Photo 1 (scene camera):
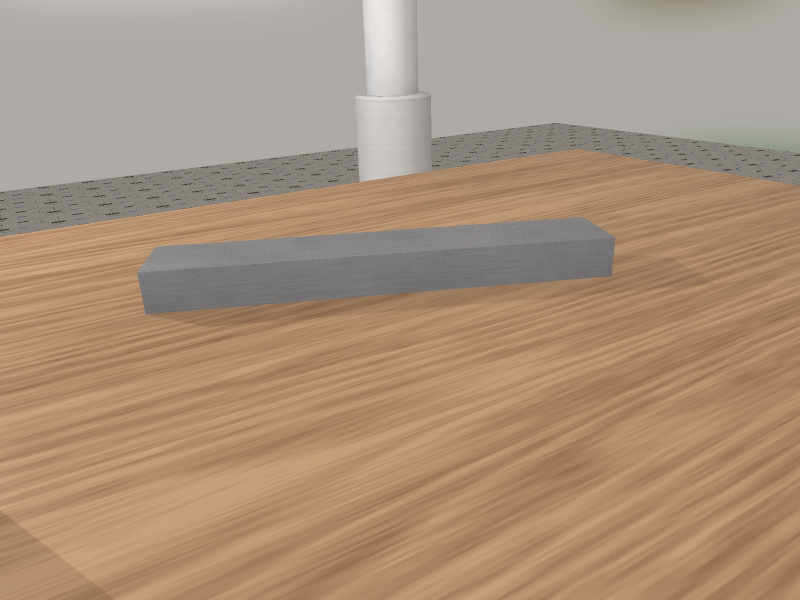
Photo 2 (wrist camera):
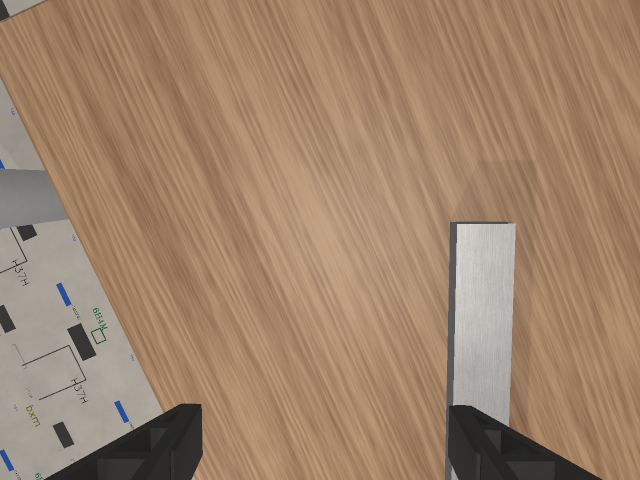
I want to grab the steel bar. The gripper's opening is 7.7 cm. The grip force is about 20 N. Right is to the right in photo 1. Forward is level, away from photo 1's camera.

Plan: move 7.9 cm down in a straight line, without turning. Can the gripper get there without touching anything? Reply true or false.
true
